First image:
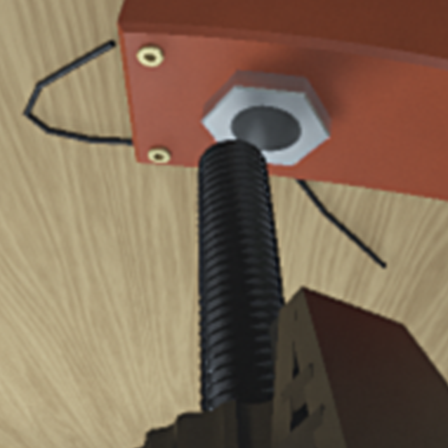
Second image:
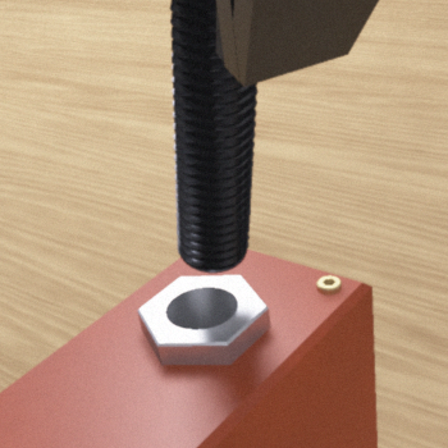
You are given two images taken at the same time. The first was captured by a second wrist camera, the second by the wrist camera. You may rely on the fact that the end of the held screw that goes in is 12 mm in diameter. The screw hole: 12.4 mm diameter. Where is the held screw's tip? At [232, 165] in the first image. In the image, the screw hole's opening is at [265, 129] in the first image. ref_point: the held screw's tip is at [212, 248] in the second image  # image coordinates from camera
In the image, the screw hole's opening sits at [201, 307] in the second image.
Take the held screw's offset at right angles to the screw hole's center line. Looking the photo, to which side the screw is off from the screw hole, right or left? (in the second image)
Right

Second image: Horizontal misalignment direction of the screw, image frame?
right

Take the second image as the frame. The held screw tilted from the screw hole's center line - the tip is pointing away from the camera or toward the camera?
away

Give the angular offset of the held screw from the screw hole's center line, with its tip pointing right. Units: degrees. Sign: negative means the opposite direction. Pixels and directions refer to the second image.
-6.2

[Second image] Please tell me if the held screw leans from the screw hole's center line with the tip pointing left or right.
left

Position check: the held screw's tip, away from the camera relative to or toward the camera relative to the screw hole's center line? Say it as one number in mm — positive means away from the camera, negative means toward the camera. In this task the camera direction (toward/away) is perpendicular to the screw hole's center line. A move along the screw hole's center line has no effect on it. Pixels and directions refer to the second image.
+4
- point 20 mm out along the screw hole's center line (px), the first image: [256, 223]
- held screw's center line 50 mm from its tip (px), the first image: [249, 417]
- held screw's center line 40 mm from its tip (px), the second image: [215, 39]
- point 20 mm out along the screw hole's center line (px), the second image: [184, 203]
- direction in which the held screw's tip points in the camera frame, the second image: [-0.01, 0.68, 0.74]
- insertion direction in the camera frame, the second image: [0.13, 0.84, 0.52]
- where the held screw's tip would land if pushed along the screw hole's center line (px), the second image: [219, 292]
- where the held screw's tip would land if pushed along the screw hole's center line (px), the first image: [237, 126]

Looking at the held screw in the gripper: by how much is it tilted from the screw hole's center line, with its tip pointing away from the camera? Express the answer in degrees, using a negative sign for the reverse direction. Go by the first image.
+16.1

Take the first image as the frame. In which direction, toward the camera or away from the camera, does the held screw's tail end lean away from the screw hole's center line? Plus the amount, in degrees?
toward, 16.1 deg
